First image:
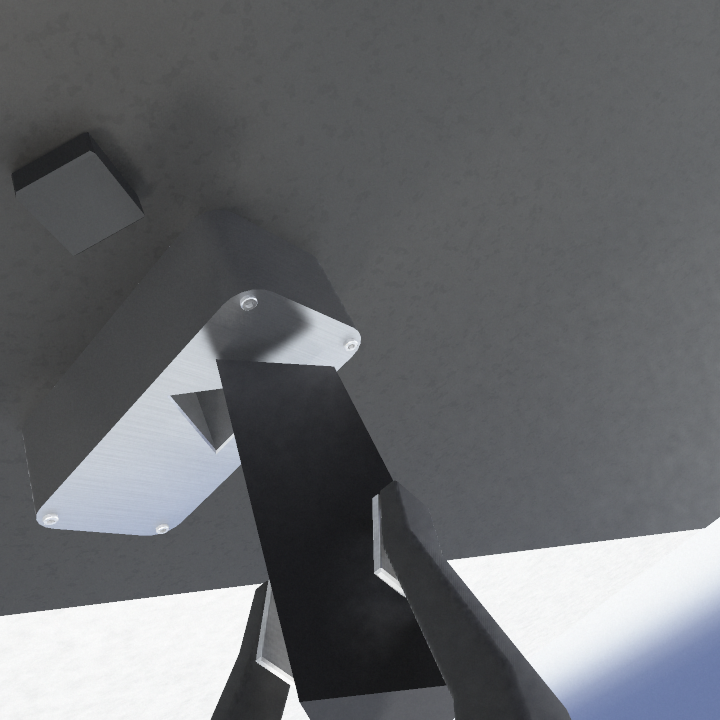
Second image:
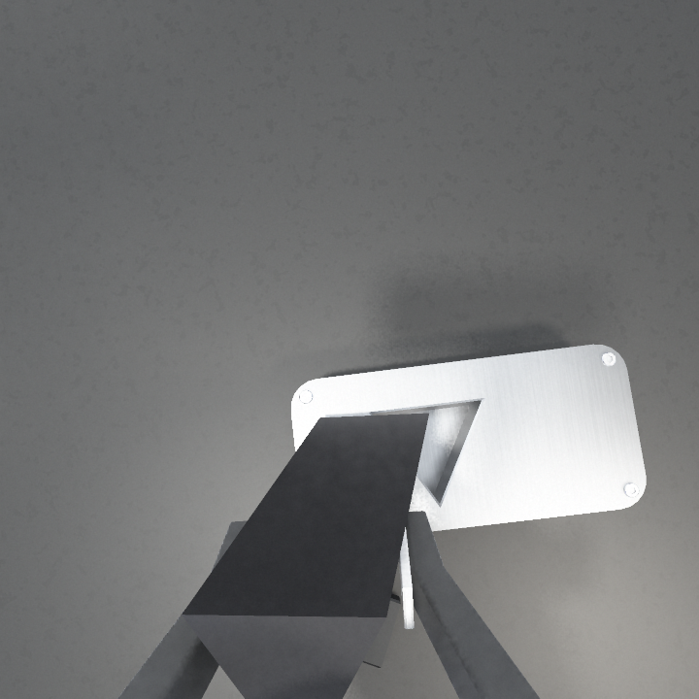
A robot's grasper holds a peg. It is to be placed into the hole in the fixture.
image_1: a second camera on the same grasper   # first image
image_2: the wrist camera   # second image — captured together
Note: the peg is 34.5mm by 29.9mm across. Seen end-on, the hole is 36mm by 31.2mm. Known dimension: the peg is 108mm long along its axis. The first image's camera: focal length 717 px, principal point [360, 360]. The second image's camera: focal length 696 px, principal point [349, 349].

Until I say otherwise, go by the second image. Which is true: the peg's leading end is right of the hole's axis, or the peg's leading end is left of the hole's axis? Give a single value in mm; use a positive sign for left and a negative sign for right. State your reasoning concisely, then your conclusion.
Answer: Tip at [376, 445], hole at [431, 438]
Gap along the axis ≈ 7.6 mm
Pushed straight in, it lands at [376, 445]
Its miss has a component of 54.4 px left
Scale that way ≈ 3.1 px/mm
Offset = 54.4 / 3.1 = 17.5 mm
Answer: +17.5
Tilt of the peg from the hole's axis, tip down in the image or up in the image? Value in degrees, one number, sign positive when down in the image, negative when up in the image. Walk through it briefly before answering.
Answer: Tip at [376, 445]
50 mm back along its center line: [348, 516]
If it were straight, that would be at [374, 447]
The difference has a component of 70.1 px down in the image
At about 4.18 px/mm, that's 70.1 / 4.18 = 16.8 mm
Its rear end leans asin(16.8 / 50) = 20° that way, so its tip points up in the image
Answer: -20
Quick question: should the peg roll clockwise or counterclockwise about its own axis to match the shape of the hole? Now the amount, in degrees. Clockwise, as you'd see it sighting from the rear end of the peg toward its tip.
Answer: Counterclockwise, 3°
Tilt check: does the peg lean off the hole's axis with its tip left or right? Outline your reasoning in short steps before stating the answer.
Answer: Tip at [376, 445]
50 mm back along its center line: [348, 516]
If it were straight, that would be at [374, 447]
The difference has a component of 26.3 px left
At about 4.11 px/mm, that's 26.3 / 4.11 = 6.4 mm
Its rear end leans asin(6.4 / 50) = 7° that way, so its tip points right
Answer: Right
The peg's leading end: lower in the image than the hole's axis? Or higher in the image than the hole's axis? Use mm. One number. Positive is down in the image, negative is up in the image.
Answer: +2.2
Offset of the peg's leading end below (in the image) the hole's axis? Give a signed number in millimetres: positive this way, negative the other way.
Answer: +2.2
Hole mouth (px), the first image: [226, 411]
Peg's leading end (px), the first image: [270, 392]
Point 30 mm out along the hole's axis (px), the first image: [257, 492]
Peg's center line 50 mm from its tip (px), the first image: [309, 505]
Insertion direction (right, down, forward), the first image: [-0.40, -0.72, 0.57]
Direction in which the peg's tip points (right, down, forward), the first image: [-0.28, -0.48, 0.83]
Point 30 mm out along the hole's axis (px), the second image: [438, 438]
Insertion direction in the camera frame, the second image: [0.05, 0.13, 0.99]
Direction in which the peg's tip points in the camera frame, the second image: [0.17, -0.21, 0.96]
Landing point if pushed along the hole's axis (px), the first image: [262, 373]
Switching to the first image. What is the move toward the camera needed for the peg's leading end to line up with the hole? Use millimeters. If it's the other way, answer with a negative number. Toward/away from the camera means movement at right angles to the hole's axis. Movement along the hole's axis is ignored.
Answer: -10.7
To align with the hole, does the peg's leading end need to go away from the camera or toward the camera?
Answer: Away
